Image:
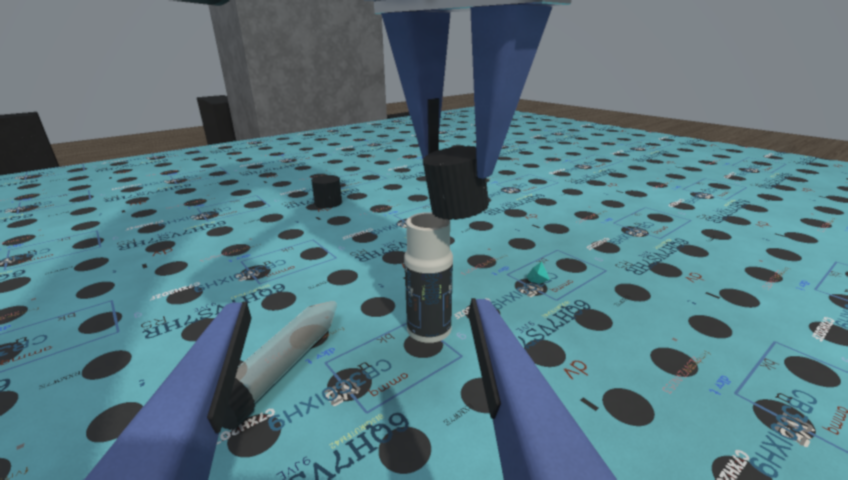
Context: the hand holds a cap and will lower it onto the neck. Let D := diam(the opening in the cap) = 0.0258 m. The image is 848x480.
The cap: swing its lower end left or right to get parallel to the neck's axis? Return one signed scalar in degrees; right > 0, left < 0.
-9
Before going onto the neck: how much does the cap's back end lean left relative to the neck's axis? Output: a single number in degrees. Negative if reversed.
9
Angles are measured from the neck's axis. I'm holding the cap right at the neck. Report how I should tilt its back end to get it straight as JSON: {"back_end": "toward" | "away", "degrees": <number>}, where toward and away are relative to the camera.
{"back_end": "away", "degrees": 2}
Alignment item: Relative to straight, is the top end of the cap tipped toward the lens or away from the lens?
The top end is tipped 2° toward the lens.
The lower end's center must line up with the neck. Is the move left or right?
left
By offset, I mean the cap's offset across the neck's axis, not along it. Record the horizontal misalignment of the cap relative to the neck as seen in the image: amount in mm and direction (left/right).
17 mm right
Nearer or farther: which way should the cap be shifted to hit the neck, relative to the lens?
Farther
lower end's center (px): [460, 207]
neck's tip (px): [428, 220]
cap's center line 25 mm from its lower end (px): [453, 161]
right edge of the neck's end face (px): [449, 220]
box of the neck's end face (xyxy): [407, 212, 449, 229]
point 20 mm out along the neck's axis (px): [428, 186]
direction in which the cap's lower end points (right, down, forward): [0.17, 0.87, 0.46]
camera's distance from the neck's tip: 23.4 cm
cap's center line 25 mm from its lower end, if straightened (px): [461, 160]
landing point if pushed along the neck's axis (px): [459, 226]
